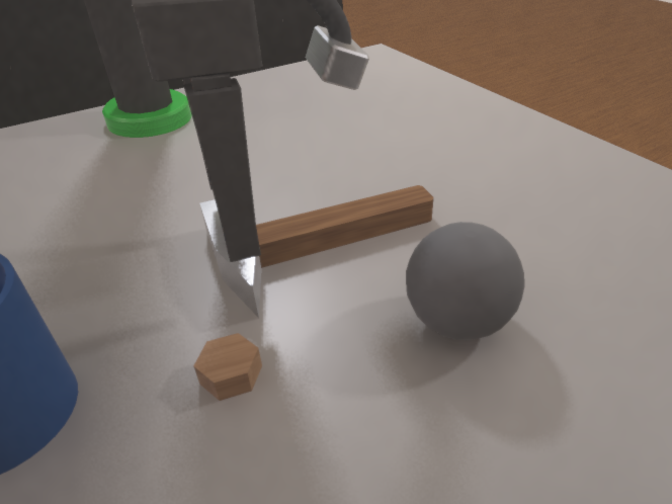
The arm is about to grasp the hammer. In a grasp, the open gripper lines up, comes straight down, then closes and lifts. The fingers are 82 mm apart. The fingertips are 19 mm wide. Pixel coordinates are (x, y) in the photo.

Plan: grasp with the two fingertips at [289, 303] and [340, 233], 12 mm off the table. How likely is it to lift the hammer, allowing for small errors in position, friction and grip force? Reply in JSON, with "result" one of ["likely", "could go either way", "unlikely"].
{"result": "unlikely"}
